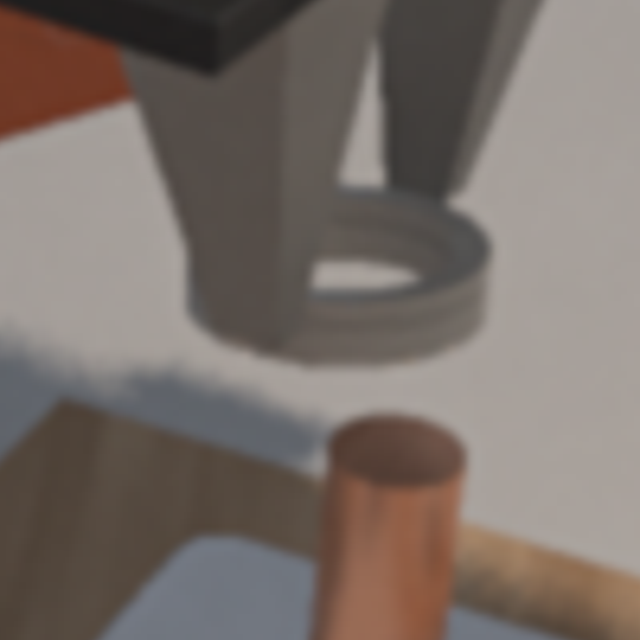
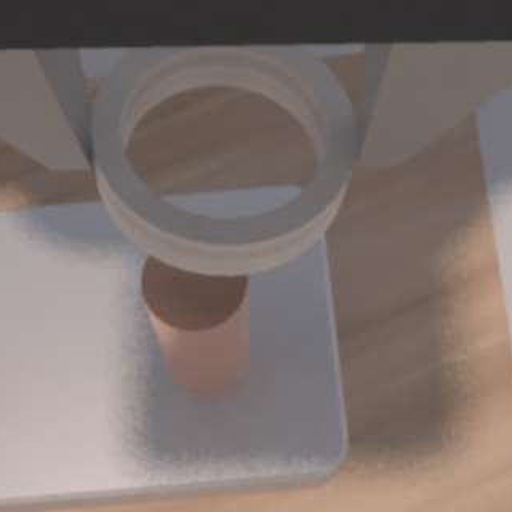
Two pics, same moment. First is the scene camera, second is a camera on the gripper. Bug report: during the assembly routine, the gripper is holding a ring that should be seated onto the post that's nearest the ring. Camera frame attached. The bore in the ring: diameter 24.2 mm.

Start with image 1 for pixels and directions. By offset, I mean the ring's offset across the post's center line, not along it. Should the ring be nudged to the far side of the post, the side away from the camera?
No
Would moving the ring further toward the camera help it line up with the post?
Yes
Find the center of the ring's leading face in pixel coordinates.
[336, 307]
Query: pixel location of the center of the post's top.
[397, 450]
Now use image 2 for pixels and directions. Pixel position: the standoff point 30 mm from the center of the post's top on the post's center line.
[174, 163]
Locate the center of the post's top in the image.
[194, 280]
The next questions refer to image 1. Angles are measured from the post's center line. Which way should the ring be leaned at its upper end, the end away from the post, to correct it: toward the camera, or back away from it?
Toward the camera
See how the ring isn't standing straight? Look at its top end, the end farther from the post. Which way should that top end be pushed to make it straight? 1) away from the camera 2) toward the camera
2
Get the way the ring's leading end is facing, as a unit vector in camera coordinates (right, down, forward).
[-0.02, 0.90, 0.44]
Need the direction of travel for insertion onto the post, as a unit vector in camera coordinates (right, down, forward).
[-0.06, 0.83, 0.55]
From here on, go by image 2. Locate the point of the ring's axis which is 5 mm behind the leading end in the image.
[223, 140]
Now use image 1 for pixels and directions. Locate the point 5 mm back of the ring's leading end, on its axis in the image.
[337, 262]
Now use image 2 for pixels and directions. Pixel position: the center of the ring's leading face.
[221, 165]
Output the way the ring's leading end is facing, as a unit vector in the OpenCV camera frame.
[-0.06, 0.32, 0.94]
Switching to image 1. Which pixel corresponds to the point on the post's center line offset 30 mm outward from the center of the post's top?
[425, 193]
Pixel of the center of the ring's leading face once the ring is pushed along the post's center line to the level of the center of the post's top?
[326, 401]
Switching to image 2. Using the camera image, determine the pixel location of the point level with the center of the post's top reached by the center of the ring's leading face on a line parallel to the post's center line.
[224, 208]
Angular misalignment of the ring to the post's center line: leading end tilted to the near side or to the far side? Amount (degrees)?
Near side, 5 degrees
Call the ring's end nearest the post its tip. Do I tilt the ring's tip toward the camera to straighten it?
No.
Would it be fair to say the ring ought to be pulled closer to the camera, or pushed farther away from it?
pulled
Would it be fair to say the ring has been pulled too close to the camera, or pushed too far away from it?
pushed
